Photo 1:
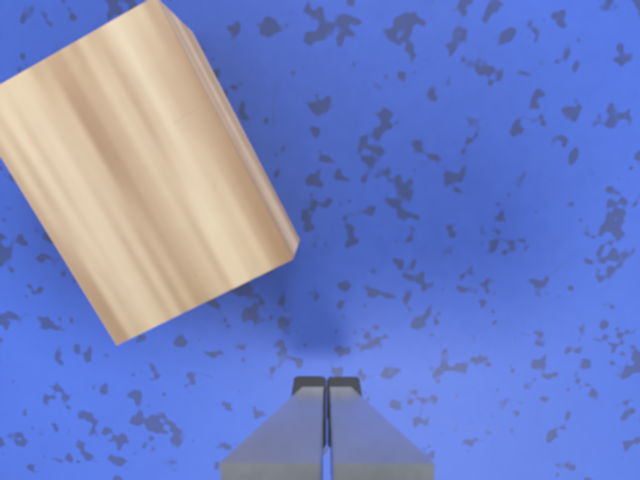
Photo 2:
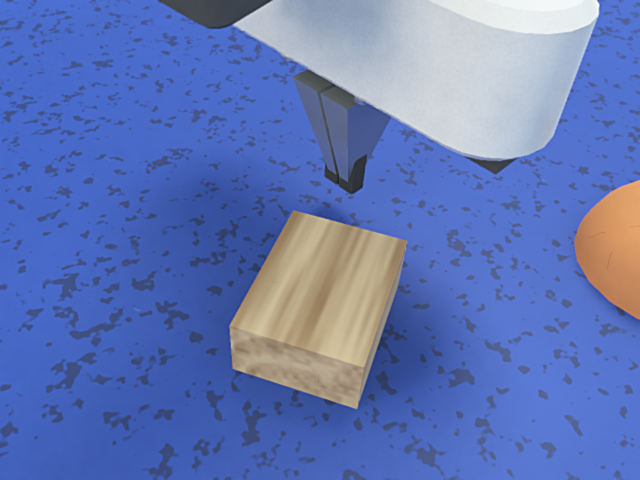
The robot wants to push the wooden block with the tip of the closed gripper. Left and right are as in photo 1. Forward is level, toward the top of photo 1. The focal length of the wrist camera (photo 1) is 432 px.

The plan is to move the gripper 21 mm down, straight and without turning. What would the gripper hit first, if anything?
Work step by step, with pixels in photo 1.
Path of the gripper's tip: (326, 389) to (326, 351)
Height above the table: 12 mm to -9 mm
After 13 mm, a finger hits the table at (329, 375).
Answer: The table
